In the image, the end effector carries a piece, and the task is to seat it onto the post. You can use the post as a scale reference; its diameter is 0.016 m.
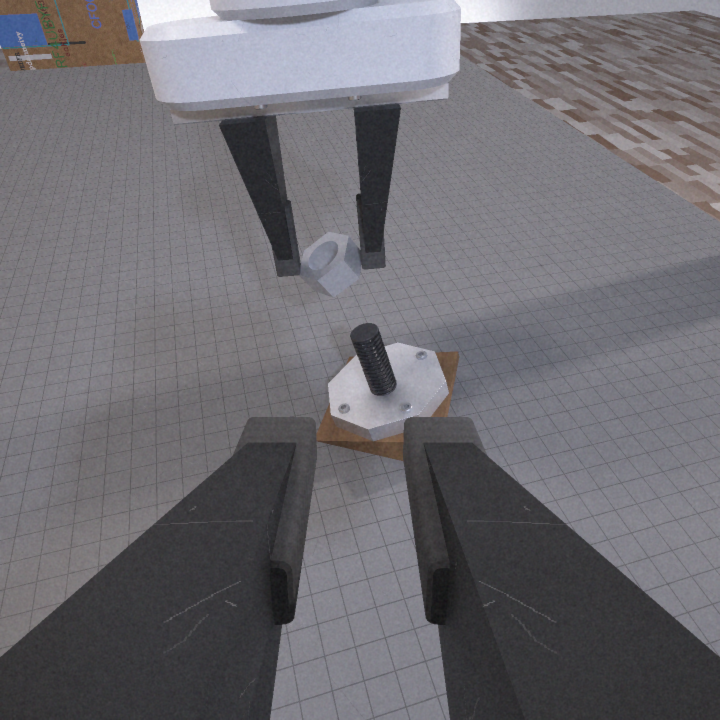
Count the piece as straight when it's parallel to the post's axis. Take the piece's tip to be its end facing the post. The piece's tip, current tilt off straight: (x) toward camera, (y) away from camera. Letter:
y
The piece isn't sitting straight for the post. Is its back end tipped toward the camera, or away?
Toward
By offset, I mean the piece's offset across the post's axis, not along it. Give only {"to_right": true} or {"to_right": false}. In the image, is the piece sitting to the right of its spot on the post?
{"to_right": false}
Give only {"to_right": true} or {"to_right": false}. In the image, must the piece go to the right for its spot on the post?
{"to_right": true}
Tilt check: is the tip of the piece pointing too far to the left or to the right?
right
